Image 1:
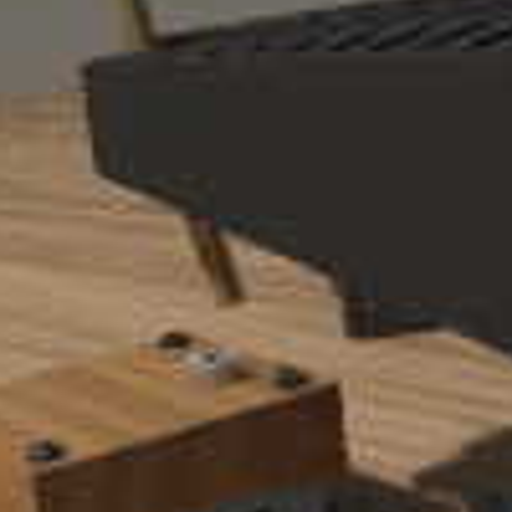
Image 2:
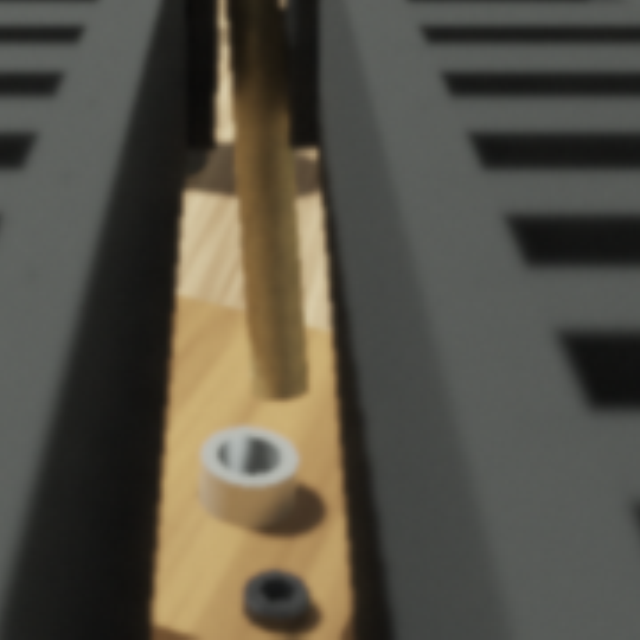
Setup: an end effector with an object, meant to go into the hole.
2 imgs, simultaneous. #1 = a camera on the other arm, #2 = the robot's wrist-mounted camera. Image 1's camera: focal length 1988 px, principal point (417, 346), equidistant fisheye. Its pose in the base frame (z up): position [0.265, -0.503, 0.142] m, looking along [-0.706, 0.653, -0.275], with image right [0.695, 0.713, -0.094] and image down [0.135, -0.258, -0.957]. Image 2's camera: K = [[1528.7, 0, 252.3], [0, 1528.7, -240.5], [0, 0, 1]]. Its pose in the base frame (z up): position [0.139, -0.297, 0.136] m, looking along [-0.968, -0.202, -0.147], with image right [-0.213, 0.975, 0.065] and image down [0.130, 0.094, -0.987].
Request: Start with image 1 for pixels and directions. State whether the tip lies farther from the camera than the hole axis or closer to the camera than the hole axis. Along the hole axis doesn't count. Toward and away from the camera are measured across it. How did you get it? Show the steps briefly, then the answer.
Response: Image 1: tip at (231, 303), hole at (210, 357)
Image 2: tip at (280, 389), hole at (249, 455)
Let g be the gap along the axis, d the offset away from image 1's camera, and s the offset to the right in image 1
s ≈ 4.3 mm
In image 1 it looks 8.1 mm out along the axis: 0.96 g + 0.27 d = 8.1
In image 2 it looks 2.2 mm across the axis (right is positive): 0.73 d + 0.68 s = 2.2
Solving: g = 8.7 mm, d = -1.0 mm
Final answer: closer
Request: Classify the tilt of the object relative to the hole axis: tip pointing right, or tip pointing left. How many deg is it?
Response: right, 12°
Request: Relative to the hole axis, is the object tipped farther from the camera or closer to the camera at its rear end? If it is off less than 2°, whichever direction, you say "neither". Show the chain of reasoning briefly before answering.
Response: If it were straight, the object would be seen about 76° from end-on
It's seen about 76° from end-on
Its rear end leans 76 - 76 = 0°
Final answer: neither
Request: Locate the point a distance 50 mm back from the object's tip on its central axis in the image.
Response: (130, 7)
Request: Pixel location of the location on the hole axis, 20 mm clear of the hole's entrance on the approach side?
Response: (195, 237)
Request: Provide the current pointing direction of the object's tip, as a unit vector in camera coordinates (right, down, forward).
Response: [0.29, 0.91, 0.29]
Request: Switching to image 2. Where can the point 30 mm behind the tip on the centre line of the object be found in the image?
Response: (255, 37)
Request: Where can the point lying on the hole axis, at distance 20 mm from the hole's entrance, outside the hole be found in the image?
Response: (264, 242)
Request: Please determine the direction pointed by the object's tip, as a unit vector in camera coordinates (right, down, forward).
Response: [0.07, 1.00, -0.01]
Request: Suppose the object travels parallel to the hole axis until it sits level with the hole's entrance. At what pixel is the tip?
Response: (273, 483)
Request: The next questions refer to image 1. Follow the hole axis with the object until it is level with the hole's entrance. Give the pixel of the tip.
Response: (237, 355)
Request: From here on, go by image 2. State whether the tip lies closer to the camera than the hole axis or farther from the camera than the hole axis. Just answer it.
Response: closer
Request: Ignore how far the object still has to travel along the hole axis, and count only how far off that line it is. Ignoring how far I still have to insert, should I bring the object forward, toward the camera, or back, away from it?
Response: I should bring it back.
